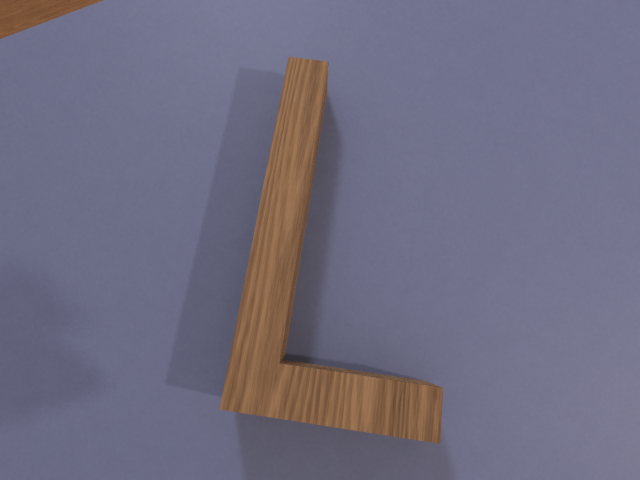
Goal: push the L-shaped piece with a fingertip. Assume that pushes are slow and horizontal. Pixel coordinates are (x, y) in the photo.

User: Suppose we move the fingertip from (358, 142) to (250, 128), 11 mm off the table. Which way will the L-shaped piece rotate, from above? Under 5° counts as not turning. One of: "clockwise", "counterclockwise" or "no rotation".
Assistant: counterclockwise
